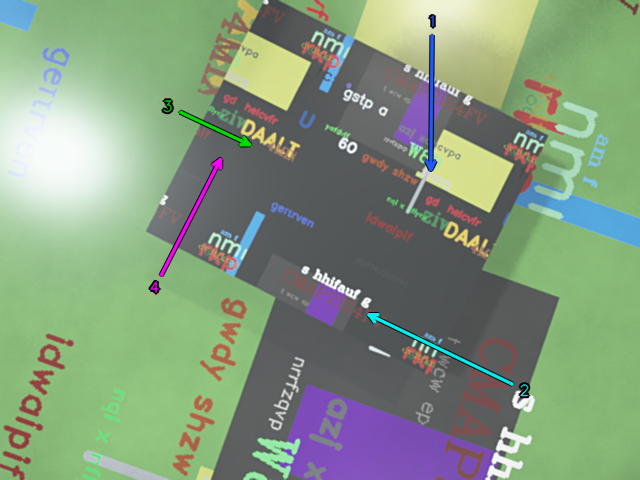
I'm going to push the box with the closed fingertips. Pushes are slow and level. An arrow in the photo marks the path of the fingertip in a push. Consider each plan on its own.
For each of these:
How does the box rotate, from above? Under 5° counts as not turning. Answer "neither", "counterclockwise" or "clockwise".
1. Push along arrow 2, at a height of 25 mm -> clockwise
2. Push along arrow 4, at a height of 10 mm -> clockwise
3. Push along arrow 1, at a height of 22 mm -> clockwise
